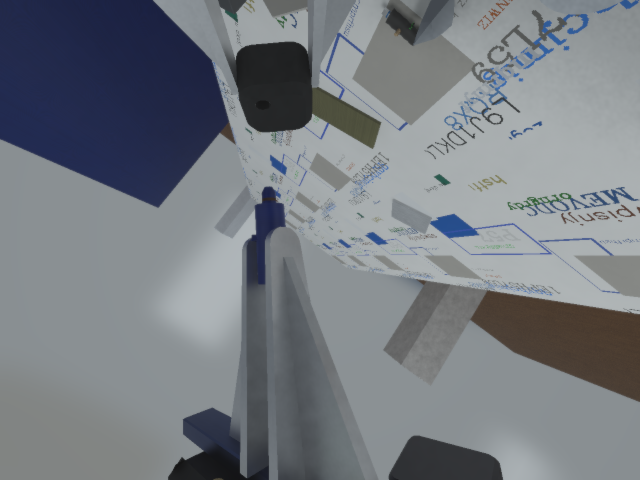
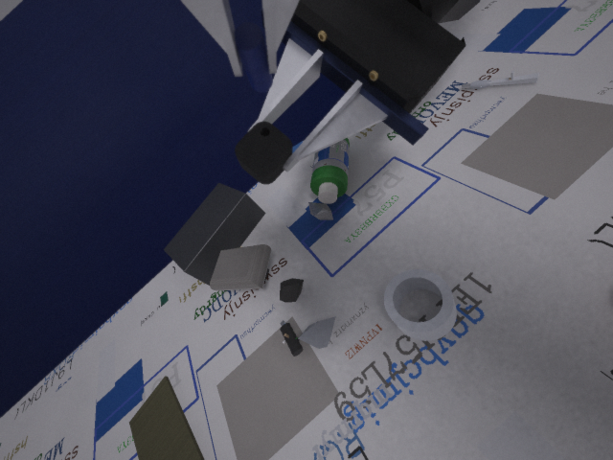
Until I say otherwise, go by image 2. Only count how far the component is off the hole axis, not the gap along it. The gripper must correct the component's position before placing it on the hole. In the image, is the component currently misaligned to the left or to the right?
To the right
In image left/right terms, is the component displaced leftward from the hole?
No
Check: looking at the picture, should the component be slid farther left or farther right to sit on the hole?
Farther left
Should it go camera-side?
Yes.
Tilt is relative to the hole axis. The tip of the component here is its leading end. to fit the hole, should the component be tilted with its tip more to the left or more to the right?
left
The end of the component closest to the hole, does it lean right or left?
It leans right.
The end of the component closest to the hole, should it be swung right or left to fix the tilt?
It should be swung left.
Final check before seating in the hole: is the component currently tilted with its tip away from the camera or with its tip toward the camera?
It is tilted with its tip 2° away from the camera.
